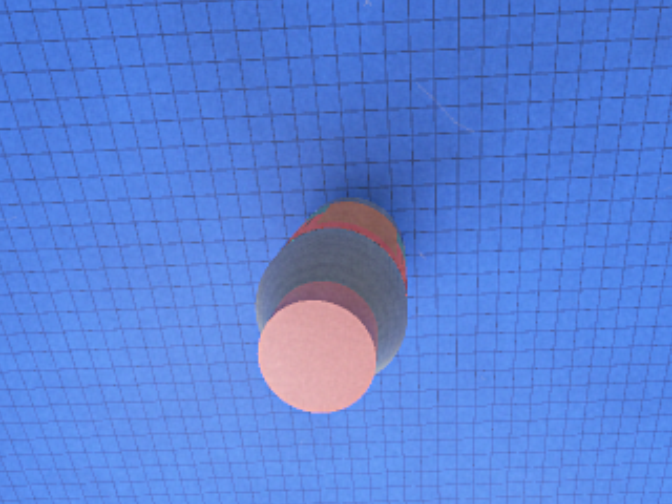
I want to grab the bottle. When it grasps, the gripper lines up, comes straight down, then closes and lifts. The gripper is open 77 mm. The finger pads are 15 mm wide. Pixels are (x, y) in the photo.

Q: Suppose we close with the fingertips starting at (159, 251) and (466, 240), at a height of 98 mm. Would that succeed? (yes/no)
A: no
